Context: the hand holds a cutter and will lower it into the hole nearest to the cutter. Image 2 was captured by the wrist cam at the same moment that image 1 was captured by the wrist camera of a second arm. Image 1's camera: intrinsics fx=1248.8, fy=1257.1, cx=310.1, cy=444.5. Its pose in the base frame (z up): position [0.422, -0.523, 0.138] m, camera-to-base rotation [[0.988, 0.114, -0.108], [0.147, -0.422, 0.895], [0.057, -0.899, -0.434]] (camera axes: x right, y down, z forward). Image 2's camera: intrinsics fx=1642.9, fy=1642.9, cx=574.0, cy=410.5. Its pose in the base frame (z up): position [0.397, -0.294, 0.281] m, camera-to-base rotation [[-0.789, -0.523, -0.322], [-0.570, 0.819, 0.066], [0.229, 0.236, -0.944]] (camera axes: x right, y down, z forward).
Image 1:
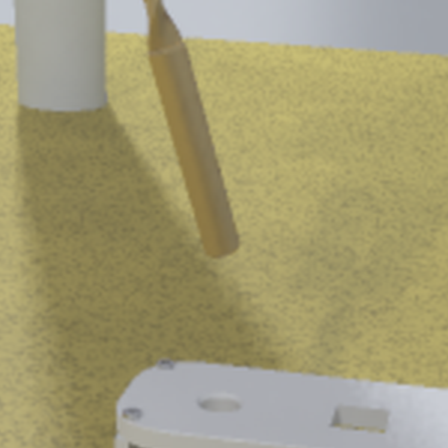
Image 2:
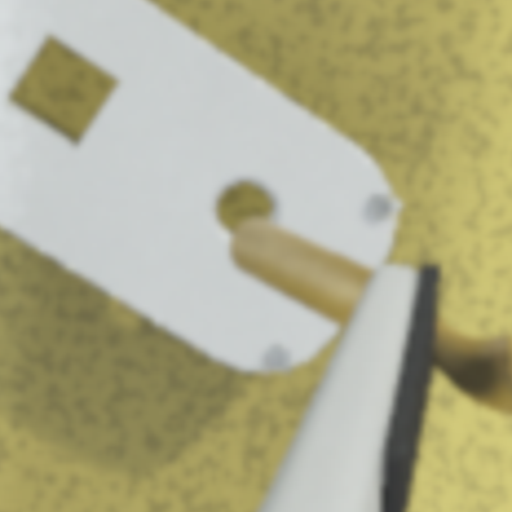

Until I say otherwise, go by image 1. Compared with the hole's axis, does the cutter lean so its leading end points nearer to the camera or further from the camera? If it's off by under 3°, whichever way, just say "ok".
further
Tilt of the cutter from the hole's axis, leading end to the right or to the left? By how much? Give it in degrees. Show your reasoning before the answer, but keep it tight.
Leading end at [223, 251]
30 mm back along its center line: [184, 113]
If it were straight, that would be at [227, 106]
The difference has a component of 42.8 px to the left
At about 5.02 px/mm, that's 42.8 / 5.02 = 8.5 mm
Its back end leans asin(8.5 / 30) = 16° that way, so its leading end points to the right
Answer: right, 16°
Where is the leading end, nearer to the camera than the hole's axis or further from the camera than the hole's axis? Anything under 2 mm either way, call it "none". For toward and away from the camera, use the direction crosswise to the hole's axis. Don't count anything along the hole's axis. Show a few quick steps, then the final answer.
Leading end at [223, 251], hole at [220, 402]
Gap along the axis ≈ 34.3 mm
Pushed straight in, it lands at [219, 401]
Its miss has a component of 0.9 px further from the camera
Scale that way ≈ 1.83 px/mm
Offset = 0.9 / 1.83 = 0.5 mm
Answer: none
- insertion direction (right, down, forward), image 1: [-0.06, 0.90, 0.43]
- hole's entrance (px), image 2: [245, 211]
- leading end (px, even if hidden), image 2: [255, 246]
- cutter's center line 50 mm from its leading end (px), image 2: [412, 326]
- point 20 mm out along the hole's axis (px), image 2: [250, 228]
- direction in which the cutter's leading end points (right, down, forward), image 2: [-0.50, -0.26, 0.83]
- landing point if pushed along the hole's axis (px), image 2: [245, 214]
